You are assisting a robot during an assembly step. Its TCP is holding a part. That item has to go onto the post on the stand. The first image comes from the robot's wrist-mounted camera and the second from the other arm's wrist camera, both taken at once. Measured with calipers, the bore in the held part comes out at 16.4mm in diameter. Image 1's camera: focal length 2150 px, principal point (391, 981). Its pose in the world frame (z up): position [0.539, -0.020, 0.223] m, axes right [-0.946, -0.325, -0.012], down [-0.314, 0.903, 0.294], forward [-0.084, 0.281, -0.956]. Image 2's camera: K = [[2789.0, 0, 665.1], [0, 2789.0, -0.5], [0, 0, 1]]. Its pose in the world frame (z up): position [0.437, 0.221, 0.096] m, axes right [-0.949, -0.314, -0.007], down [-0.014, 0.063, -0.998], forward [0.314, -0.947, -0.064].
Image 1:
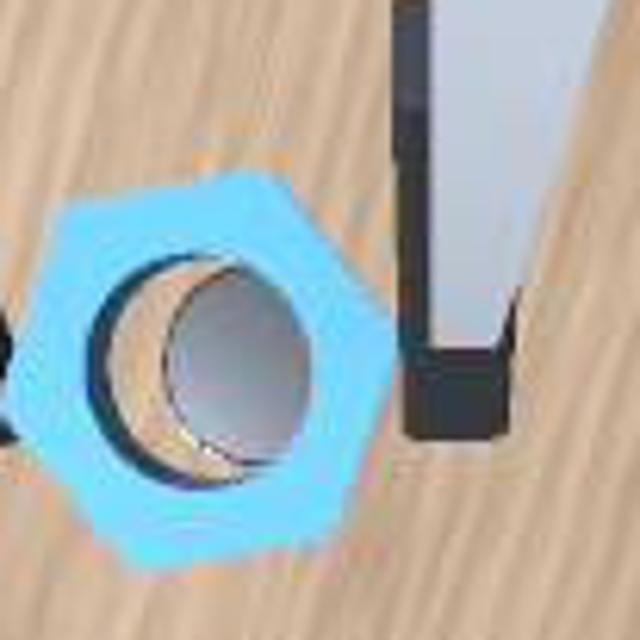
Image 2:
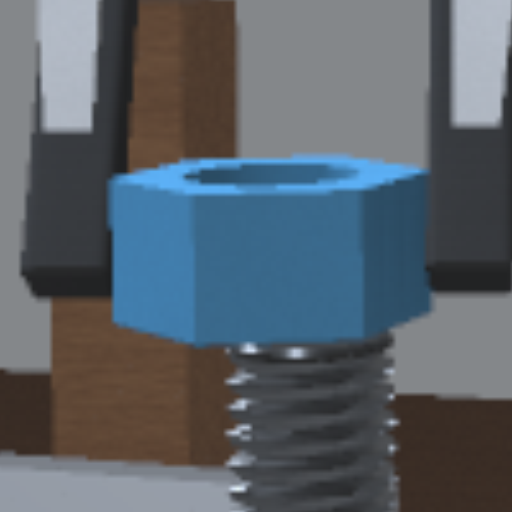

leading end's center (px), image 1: (215, 369)
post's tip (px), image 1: (260, 366)
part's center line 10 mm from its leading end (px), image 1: (202, 372)
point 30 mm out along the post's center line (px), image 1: (227, 375)
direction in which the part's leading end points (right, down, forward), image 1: [0.01, -0.29, 0.96]
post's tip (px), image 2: (310, 335)
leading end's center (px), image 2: (274, 319)
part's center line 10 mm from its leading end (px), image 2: (272, 212)
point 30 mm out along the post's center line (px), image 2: (306, 14)
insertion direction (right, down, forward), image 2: [0.01, 1.00, 0.06]
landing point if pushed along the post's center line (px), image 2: (274, 335)
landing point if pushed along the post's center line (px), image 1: (216, 369)
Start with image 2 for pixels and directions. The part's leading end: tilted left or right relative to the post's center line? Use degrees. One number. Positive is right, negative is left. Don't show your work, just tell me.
0
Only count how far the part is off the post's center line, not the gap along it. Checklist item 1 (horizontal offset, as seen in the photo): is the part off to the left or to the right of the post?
Left
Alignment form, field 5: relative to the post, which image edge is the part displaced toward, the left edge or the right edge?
Left edge
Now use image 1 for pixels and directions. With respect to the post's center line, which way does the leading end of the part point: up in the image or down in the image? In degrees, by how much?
0°
